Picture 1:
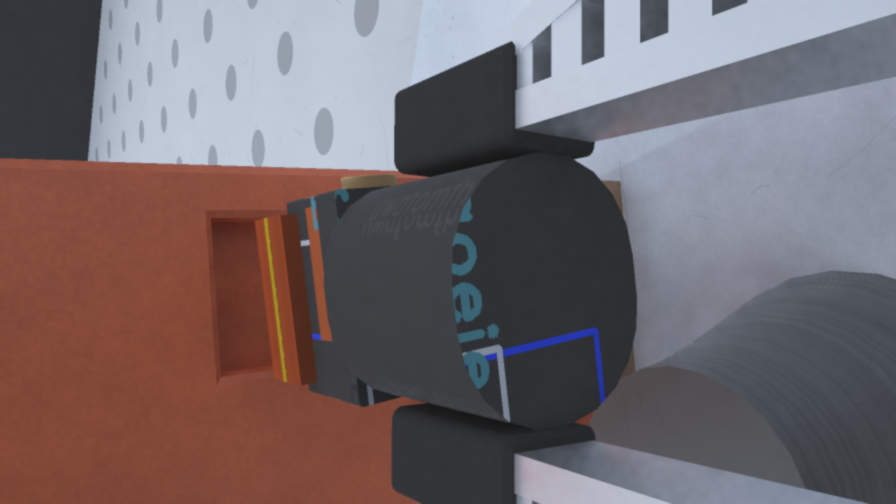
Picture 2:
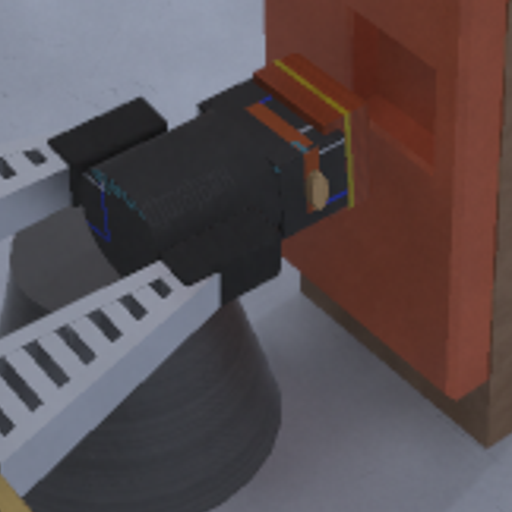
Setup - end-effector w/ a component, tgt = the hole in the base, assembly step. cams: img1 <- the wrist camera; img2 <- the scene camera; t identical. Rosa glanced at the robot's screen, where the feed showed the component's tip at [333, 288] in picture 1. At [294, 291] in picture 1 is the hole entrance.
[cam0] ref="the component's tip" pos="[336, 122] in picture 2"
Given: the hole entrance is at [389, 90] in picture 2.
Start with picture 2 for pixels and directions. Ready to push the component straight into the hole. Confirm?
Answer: No. Turn the component 4° clockwise, as seen from its back end. Then guide it straight in.
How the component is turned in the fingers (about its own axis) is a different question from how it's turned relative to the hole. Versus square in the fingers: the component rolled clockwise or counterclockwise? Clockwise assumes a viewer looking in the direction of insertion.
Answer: Counterclockwise
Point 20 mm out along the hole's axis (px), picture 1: [352, 287]
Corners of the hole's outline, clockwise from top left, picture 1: [212, 217], [356, 215], [366, 357], [223, 377]
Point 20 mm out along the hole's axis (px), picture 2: [301, 137]
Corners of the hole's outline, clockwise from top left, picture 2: [348, 10], [432, 72], [430, 170], [348, 107]
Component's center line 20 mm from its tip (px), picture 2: [242, 169]
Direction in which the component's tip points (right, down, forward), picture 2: [0.72, -0.35, 0.60]
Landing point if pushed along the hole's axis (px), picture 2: [389, 94]
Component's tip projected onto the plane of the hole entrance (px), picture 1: [299, 291]
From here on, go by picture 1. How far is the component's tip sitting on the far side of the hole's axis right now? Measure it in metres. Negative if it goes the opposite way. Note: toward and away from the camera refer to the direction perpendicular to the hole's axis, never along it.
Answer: +0.001
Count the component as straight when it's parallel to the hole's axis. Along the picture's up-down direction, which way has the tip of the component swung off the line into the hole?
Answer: Upward
